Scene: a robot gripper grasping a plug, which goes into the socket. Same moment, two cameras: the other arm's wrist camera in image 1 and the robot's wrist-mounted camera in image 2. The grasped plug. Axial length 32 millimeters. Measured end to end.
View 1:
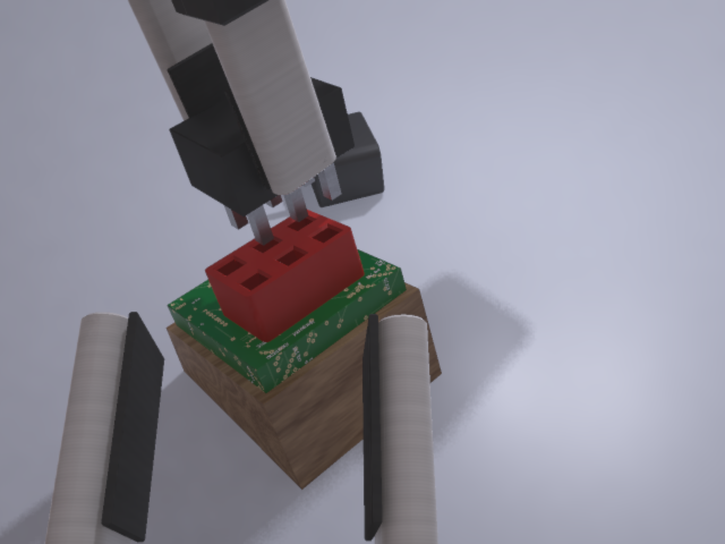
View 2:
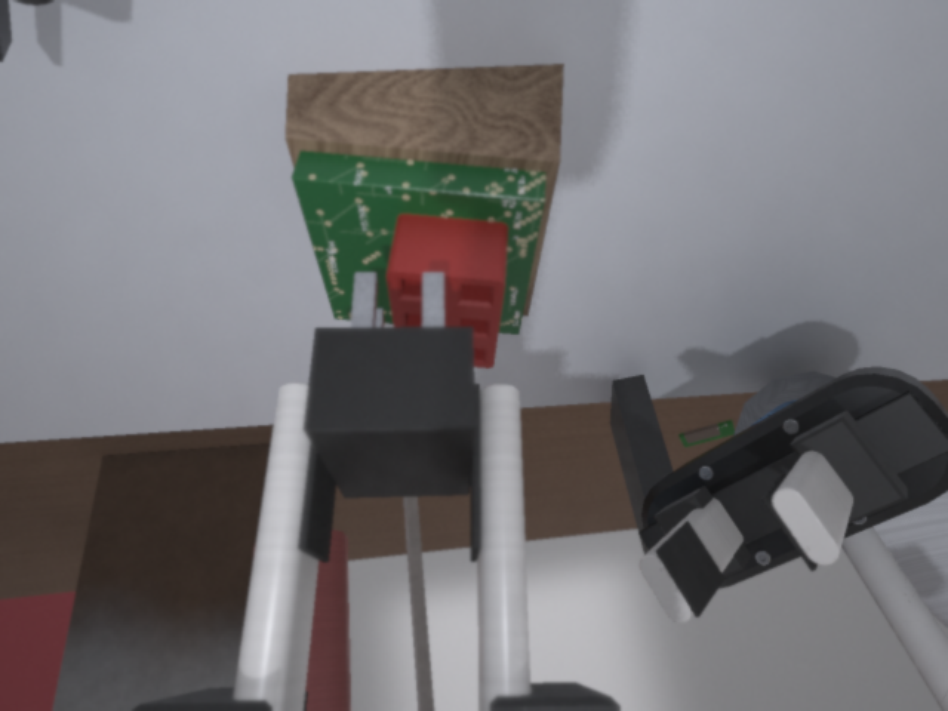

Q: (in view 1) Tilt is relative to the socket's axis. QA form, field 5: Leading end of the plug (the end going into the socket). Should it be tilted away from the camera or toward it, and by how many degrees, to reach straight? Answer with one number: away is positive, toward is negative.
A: -6°
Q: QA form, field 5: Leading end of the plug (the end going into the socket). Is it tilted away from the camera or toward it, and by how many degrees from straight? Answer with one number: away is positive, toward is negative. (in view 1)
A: 6°
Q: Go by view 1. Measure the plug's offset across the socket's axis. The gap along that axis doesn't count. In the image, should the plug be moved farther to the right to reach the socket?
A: No
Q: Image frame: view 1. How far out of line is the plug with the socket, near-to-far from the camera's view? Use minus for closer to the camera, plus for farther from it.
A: +11.4 mm
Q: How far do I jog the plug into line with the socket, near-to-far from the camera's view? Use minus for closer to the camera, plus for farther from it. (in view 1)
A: -11.4 mm
